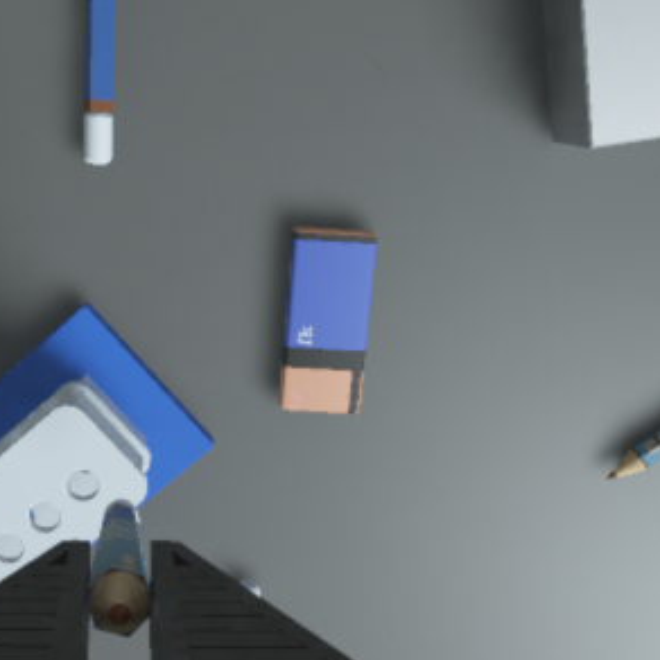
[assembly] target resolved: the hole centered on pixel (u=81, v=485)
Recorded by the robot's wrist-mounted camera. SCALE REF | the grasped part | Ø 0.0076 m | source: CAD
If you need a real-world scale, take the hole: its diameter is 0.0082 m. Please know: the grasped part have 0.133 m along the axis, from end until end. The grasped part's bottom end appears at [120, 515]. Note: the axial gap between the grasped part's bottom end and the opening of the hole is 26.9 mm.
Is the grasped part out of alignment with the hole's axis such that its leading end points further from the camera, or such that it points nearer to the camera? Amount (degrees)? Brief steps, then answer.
Leading end at [120, 515]
50 mm back along its center line: [120, 537]
If it were straight, that would be at [103, 630]
The difference has a component of 86.6 px nearer to the camera
At about 5.14 px/mm, that's 86.6 / 5.14 = 16.8 mm
Its rear end leans asin(16.8 / 50) = 20° that way, so its leading end points further from the camera
So: further, 20°
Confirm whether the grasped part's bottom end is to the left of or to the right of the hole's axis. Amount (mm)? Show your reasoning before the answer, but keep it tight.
Leading end at [120, 515], hole at [81, 485]
Gap along the axis ≈ 26.9 mm
Pushed straight in, it lands at [127, 471]
Its miss has a component of 42.4 px to the right
Scale that way ≈ 3.99 px/mm
Offset = 42.4 / 3.99 = 10.6 mm
So: right, 10.6 mm
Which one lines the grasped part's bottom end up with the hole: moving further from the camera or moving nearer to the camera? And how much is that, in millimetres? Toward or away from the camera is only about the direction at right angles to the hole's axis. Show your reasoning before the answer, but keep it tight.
Leading end at [120, 515], hole at [81, 485]
Gap along the axis ≈ 26.9 mm
Pushed straight in, it lands at [127, 471]
Its miss has a component of 22.8 px nearer to the camera
Scale that way ≈ 3.73 px/mm
Offset = 22.8 / 3.73 = 6.1 mm
So: further, 6.1 mm
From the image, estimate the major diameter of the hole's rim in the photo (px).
33 px
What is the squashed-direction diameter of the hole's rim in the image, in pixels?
30 px
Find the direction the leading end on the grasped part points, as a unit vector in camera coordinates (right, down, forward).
[-0.02, 0.11, 0.99]
